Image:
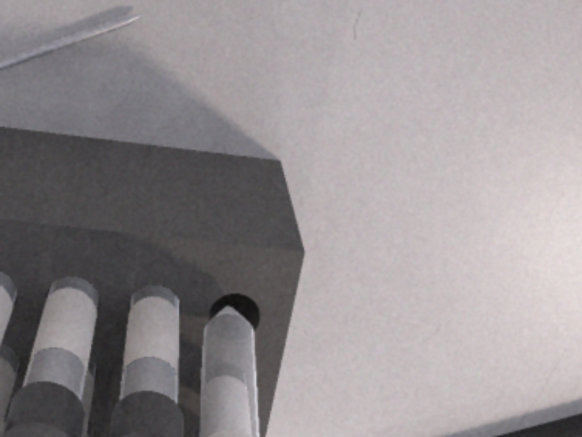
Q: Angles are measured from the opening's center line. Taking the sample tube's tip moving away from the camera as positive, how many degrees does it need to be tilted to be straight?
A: 2°
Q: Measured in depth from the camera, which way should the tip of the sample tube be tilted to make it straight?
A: Away from the camera
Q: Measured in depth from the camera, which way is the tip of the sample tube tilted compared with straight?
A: Toward the camera
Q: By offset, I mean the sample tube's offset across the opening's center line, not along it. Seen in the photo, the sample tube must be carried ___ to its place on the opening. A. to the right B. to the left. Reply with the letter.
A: A
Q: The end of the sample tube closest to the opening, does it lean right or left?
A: It leans right.
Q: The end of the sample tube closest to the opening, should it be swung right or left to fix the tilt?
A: It should be swung left.
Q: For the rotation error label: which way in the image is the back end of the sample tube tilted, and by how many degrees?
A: Left, 2°
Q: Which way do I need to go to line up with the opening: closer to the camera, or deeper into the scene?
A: Deeper into the scene.
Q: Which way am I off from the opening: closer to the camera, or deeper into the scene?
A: Closer to the camera.
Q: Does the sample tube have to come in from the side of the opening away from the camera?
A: No
